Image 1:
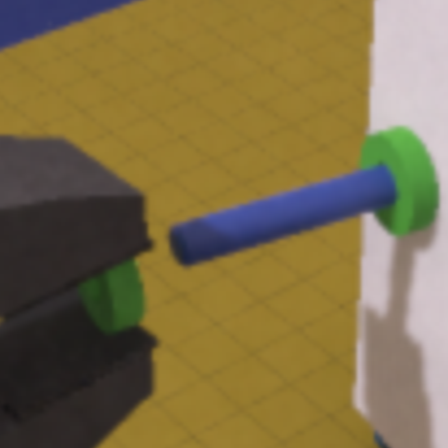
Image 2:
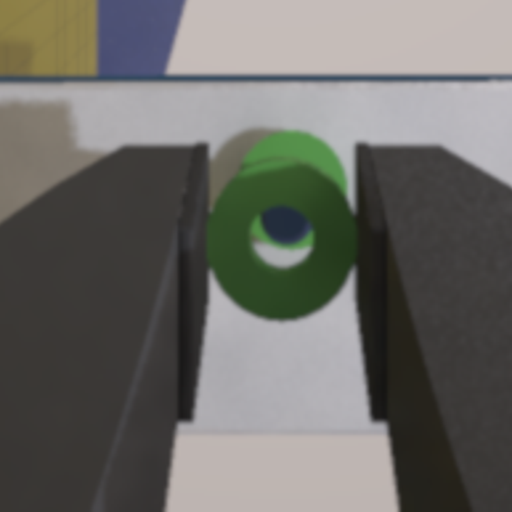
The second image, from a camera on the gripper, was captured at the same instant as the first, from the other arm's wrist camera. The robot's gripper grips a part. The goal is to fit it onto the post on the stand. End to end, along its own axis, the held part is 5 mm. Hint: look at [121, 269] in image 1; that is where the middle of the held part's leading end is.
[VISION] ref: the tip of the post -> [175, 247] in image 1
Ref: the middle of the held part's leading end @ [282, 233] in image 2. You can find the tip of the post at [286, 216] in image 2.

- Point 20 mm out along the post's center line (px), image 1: [43, 286]
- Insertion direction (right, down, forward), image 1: [0.87, -0.33, 0.37]
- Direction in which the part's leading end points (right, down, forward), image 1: [0.85, -0.36, 0.38]
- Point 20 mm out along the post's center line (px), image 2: [282, 238]
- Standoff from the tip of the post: 9 mm
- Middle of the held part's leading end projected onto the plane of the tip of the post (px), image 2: [284, 223]
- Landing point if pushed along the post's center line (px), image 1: [177, 252]

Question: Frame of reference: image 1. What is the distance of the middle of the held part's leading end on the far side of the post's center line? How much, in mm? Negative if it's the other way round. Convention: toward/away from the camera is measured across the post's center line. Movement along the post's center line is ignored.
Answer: 0

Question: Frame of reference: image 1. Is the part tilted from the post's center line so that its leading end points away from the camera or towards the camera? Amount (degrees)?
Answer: Away, 1°

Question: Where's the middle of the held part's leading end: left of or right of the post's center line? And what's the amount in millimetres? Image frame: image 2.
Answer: 0 mm
